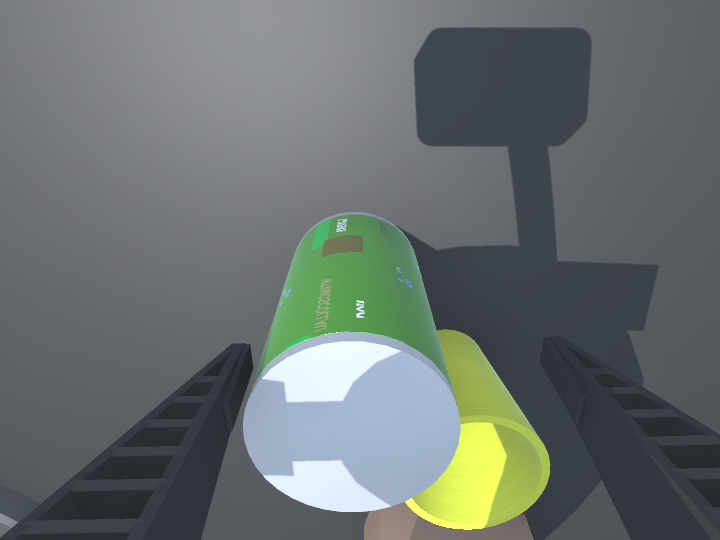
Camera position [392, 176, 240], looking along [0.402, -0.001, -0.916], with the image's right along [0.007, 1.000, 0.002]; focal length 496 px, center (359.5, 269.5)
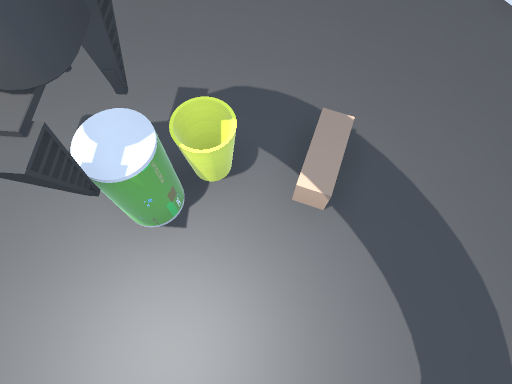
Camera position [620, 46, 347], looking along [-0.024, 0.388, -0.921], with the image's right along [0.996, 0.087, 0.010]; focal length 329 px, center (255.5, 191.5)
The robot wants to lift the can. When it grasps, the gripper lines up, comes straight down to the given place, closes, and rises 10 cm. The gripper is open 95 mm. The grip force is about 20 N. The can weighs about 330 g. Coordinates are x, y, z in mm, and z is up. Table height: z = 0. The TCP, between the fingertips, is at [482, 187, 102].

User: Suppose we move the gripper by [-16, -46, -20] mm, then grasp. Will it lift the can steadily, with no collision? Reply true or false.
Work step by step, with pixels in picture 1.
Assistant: Open fingertips: [127, 287] and [396, 281]
Their height above the table: 82 mm
Way in: a finger hits the can at [410, 356].
Answer: false
